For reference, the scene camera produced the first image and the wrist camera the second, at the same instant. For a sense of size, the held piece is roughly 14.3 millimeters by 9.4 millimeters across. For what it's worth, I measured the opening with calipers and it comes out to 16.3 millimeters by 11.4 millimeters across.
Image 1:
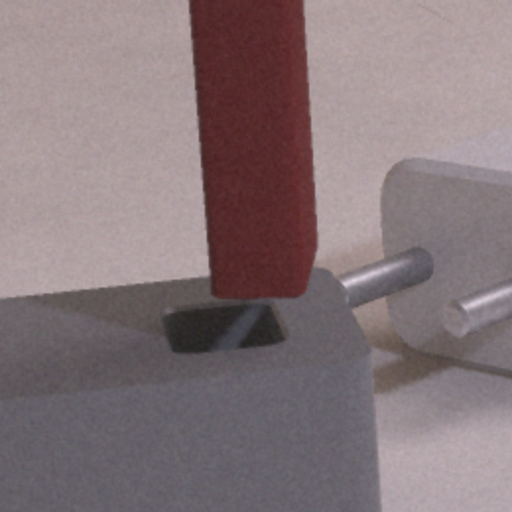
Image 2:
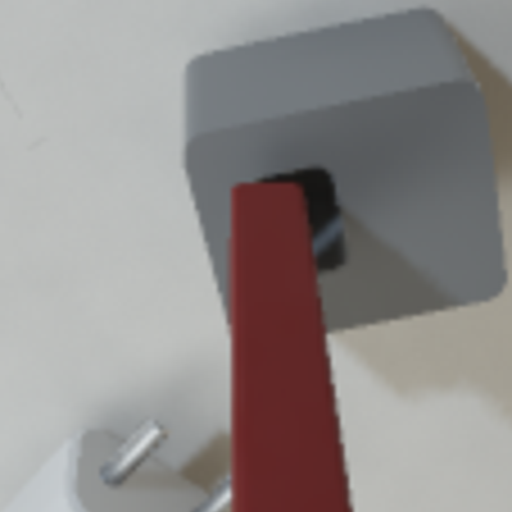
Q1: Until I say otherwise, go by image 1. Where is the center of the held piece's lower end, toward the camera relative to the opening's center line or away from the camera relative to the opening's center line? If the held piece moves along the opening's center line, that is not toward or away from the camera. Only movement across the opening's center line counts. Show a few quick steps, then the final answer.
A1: Image 1: leading end at (265, 271), opening at (222, 325)
Image 2: leading end at (265, 233), opening at (300, 226)
Let g be the gap along the axis, d the offset away from image 1's camera, and s the offset to the right in image 1
s ≈ 4.8 mm
In image 1 it looks 5.0 mm out along the axis: 0.96 g + 0.29 d = 5.0
In image 2 it looks 0.3 mm out along the axis: 0.51 g + 0.86 d - 0.03 s = 0.3
Solving: g = 6.2 mm, d = -3.1 mm
So: Toward
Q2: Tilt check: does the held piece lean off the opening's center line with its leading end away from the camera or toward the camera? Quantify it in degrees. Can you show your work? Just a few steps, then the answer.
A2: If it were straight, the held piece would be seen about 74° from end-on
It's seen about 67° from end-on
Its tail end leans 74 - 67 = 7° toward the camera, so its leading end points away from the camera
So: Away, 7°
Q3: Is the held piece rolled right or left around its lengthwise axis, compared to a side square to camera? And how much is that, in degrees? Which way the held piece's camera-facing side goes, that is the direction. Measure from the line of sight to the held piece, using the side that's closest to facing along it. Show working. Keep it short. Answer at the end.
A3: Across its leading end, its midline runs from (218, 272) to (312, 270)
Square to the camera, that would run from (218, 275) to (312, 268)
So it's rolled about 8° left
So: Left, 8°
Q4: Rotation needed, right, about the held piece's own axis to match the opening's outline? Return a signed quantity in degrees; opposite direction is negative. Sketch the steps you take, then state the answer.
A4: Across its leading end, its midline runs from (218, 272) to (312, 270)
Matched to the opening, that would run from (218, 276) to (312, 266)
So it's rolled about 14° left
So: 14
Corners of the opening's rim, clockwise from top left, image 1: (159, 309), (268, 297), (288, 342), (174, 354)
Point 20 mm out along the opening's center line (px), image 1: (206, 133)
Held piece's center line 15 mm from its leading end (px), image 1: (255, 129)
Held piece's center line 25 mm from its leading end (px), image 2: (273, 323)
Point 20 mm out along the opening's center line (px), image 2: (312, 308)
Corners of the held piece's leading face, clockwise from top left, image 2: (231, 181), (304, 183), (298, 283), (228, 281)
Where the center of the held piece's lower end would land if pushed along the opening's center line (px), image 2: (263, 210)
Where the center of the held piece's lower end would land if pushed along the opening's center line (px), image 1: (270, 330)
